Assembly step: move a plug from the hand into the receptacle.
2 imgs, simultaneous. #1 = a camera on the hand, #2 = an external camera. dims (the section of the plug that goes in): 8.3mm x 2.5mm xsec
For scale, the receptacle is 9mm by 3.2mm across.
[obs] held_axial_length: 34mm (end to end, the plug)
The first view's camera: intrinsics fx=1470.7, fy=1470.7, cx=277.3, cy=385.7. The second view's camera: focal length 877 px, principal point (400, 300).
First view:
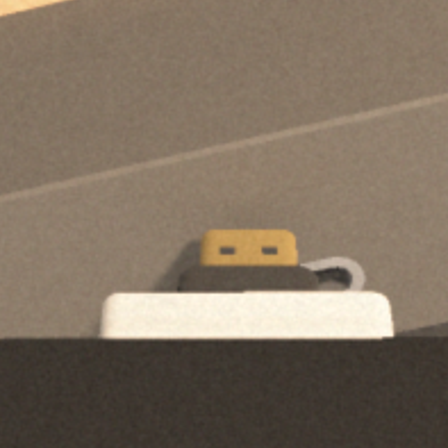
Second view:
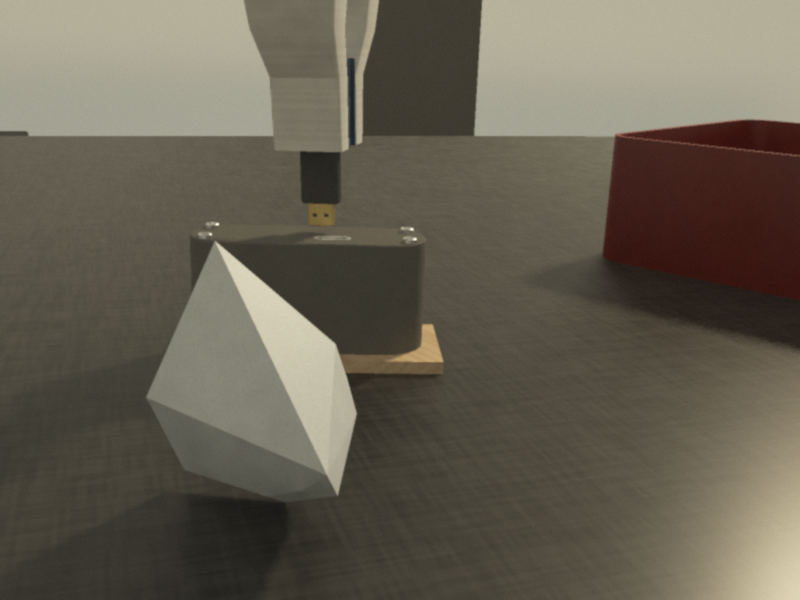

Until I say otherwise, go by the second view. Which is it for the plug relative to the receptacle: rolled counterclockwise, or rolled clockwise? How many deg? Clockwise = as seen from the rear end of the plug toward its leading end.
Clockwise, 14°
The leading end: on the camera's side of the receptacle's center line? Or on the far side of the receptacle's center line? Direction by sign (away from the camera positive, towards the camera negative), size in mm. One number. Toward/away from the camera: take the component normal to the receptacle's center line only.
8
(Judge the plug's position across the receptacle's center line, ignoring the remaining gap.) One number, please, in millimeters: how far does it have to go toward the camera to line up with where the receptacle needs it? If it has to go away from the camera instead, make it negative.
+8 mm
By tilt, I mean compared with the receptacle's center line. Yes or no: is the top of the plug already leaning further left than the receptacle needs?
yes
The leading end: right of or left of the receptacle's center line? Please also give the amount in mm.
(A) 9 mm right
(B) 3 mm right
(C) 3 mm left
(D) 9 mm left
C
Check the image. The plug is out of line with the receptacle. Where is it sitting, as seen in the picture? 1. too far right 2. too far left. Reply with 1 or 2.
2
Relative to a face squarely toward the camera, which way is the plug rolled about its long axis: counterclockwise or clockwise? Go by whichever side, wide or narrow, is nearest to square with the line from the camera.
Clockwise
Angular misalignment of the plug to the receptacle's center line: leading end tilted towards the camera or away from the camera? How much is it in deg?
Towards, 1°
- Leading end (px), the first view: (248, 239)
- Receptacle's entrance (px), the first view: (305, 286)
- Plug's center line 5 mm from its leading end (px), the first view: (248, 274)
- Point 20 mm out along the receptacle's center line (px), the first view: (320, 438)
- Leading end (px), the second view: (321, 225)
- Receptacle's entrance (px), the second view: (332, 238)
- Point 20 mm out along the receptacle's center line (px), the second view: (333, 170)
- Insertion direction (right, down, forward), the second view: [-0.04, 0.96, 0.29]
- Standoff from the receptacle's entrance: 2 mm
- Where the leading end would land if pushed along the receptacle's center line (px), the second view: (321, 232)
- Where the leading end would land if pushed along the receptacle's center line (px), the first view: (247, 225)
